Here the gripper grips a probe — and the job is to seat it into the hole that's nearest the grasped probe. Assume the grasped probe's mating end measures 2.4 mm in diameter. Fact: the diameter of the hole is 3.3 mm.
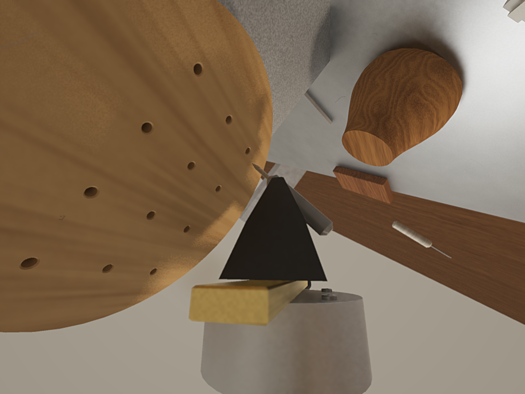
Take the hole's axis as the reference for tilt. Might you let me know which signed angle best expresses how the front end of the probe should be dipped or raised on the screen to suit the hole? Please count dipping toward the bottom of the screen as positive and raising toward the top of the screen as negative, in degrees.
+9.5°
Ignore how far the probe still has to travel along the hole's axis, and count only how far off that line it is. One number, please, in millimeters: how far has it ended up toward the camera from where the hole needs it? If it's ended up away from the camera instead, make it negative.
-3.9 mm
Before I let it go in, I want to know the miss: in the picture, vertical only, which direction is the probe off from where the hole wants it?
Down
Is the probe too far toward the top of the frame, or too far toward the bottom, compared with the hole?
Too far toward the bottom
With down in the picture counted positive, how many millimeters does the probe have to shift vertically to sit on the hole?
-4.4 mm
